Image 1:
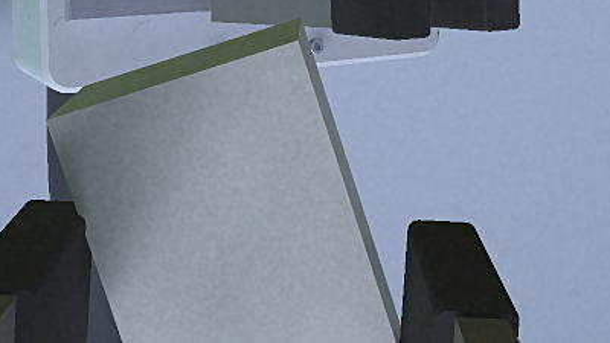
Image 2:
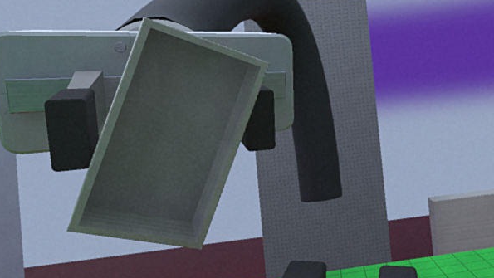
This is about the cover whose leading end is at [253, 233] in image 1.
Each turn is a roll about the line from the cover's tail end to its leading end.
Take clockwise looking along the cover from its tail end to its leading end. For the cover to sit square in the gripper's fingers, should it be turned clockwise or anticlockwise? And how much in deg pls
21.4° clockwise
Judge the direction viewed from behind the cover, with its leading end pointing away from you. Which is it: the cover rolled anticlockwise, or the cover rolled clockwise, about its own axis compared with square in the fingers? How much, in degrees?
21.4° anticlockwise
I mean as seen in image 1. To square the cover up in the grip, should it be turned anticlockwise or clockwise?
Clockwise
